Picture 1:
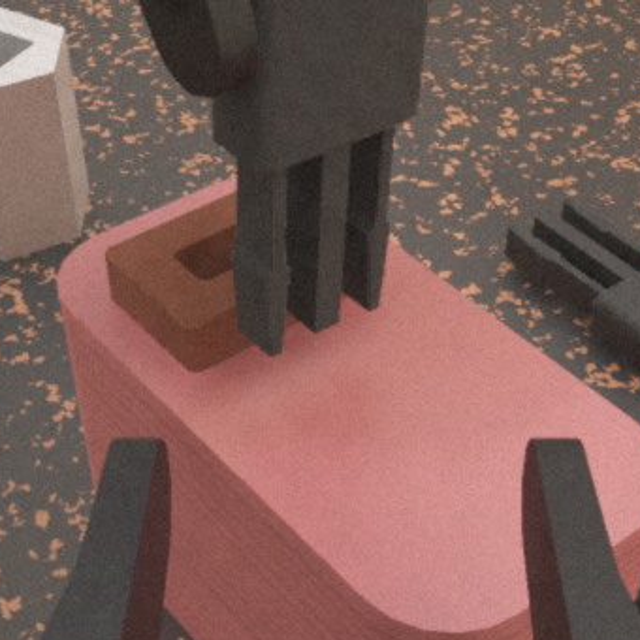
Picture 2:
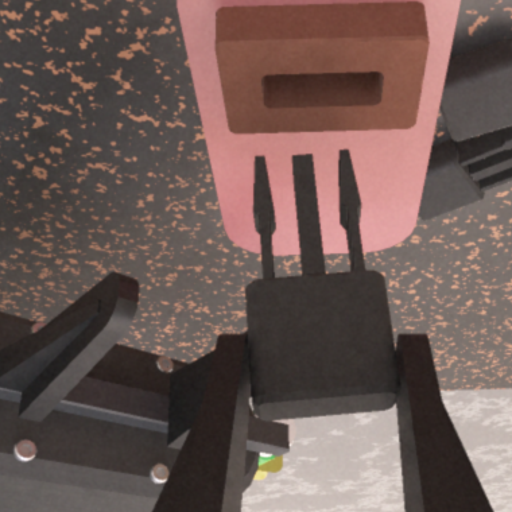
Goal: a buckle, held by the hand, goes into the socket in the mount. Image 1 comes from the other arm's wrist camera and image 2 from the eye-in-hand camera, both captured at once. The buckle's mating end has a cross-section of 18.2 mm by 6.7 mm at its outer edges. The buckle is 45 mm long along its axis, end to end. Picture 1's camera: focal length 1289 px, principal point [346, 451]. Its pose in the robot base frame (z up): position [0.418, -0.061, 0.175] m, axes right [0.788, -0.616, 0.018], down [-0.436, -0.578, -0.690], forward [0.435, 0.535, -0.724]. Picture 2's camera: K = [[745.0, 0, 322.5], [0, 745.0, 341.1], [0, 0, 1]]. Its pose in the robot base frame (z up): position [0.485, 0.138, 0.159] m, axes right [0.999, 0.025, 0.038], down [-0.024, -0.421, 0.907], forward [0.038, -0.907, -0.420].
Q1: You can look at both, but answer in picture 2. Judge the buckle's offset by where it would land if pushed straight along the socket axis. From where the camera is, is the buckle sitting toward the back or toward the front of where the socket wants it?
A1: back

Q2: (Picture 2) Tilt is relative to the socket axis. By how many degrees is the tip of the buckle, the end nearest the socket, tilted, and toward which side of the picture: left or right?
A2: 3.2° to the left

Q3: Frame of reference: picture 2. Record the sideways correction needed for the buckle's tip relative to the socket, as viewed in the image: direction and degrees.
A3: Right, 3.2°

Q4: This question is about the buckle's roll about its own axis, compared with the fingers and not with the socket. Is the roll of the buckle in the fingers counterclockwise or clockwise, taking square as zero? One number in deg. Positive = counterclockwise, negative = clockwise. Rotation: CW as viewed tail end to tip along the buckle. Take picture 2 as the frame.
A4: 0.0

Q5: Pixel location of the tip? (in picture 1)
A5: [309, 317]

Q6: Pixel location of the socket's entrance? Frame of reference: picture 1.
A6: [247, 239]

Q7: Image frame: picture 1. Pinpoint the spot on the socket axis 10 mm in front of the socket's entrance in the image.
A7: [244, 173]

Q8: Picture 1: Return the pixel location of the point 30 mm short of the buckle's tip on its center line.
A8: [319, 83]

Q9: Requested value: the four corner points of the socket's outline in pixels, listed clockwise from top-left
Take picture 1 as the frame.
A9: [169, 254], [288, 199], [322, 226], [202, 283]

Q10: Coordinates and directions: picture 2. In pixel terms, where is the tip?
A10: [302, 164]

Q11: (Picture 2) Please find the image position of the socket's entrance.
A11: [322, 90]

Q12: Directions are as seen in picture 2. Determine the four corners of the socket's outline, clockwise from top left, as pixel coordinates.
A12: [260, 74], [384, 71], [381, 105], [264, 108]

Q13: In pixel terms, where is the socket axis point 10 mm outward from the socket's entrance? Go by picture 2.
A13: [325, 141]

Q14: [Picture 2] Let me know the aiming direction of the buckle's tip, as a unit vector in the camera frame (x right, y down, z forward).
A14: [-0.09, -0.90, 0.43]

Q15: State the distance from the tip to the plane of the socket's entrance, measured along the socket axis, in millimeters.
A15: 0.6 mm

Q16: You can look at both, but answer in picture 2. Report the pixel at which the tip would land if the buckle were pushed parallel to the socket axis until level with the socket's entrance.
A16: [302, 162]

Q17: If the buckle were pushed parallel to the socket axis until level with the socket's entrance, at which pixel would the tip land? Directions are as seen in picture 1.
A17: [309, 321]

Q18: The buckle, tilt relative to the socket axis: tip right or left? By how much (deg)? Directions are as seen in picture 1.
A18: left, 2.2°

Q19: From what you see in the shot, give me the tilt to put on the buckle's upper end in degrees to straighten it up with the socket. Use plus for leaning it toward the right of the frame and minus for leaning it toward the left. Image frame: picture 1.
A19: -2.2°
